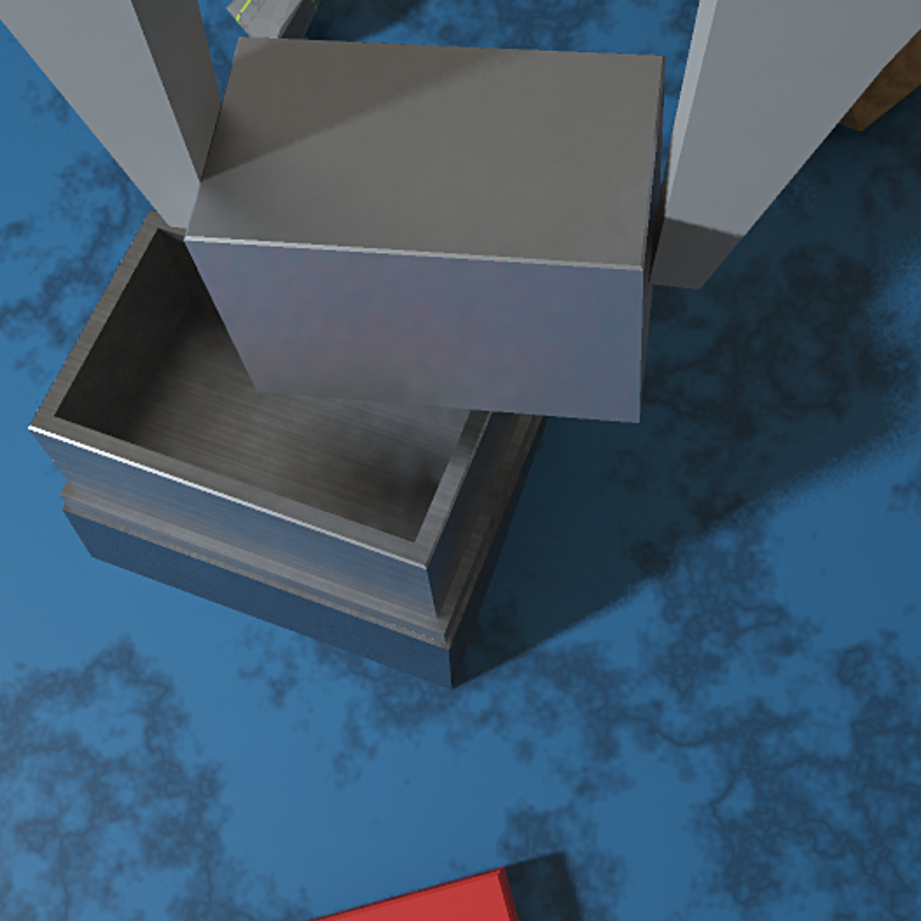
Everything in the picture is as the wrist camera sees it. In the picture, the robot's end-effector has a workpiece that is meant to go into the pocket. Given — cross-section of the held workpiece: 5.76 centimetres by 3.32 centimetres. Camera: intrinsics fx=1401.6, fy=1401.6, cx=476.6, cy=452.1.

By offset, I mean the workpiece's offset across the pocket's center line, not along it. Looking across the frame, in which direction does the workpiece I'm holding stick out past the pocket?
To the right.

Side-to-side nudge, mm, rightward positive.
-30 mm

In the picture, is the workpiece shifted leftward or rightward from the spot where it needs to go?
It's shifted rightward.

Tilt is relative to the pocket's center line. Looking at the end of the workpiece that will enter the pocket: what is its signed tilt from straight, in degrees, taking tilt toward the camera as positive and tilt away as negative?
3°

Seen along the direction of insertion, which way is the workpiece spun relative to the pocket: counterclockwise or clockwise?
It's spun counterclockwise.

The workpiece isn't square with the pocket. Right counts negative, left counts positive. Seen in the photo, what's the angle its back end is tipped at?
3°

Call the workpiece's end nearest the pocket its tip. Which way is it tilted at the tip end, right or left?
right

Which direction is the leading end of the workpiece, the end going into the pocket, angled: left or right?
right
